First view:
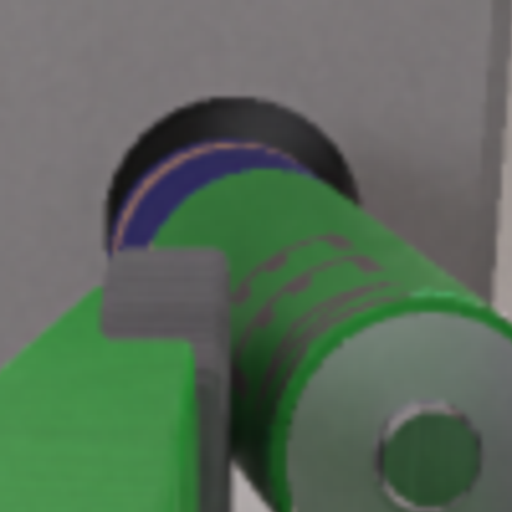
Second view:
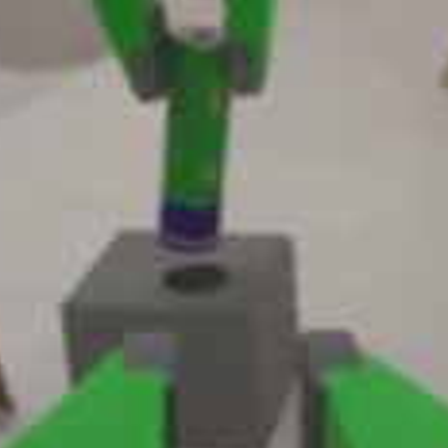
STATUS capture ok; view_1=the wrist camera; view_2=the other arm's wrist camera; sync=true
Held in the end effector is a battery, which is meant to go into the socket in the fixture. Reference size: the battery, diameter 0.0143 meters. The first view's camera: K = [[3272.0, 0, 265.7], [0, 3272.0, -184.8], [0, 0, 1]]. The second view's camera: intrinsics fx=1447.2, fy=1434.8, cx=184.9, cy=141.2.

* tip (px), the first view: (224, 255)
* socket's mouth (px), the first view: (233, 225)
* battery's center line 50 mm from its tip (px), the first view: (424, 452)
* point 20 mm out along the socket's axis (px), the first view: (243, 280)
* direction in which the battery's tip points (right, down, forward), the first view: [-0.19, -0.05, 0.98]
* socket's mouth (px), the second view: (195, 278)
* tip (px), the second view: (188, 240)
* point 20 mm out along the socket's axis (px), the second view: (188, 198)
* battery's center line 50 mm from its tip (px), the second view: (204, 34)
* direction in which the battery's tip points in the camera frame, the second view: [-0.07, 0.92, 0.38]
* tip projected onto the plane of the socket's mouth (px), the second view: (191, 278)
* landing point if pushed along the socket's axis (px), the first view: (220, 230)

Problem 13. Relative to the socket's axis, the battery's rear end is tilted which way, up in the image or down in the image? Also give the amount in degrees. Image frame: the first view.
down, 1°

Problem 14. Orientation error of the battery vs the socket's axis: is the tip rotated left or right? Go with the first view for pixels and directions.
left

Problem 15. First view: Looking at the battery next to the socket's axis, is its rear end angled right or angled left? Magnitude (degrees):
right, 9°

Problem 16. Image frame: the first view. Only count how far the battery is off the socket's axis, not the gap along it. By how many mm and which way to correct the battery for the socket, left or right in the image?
0.8 mm right
